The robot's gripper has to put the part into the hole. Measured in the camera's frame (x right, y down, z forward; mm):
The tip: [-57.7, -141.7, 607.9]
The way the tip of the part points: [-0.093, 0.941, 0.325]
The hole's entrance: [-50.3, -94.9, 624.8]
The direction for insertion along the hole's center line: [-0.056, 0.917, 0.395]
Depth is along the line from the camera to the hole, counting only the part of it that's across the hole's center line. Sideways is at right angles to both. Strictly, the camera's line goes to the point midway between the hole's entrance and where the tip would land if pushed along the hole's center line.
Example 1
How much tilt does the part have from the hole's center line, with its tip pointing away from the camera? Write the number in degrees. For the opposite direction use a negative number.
-4

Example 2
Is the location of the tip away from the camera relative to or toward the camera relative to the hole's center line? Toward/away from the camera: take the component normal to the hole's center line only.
away

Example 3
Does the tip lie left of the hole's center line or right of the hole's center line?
left

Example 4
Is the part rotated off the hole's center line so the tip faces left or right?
left
